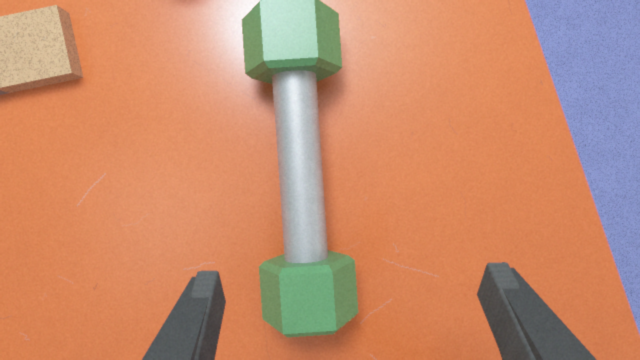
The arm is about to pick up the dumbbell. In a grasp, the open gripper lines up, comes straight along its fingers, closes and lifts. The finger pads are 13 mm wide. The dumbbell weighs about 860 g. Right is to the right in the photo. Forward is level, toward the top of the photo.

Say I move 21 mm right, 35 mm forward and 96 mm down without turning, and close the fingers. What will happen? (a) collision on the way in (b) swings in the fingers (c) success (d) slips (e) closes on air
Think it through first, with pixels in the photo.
Open fingertips: (301, 171) and (448, 168)
Their height above the table: 25 mm
Way in: a finger hits the dumbbell at (299, 201).
Answer: a
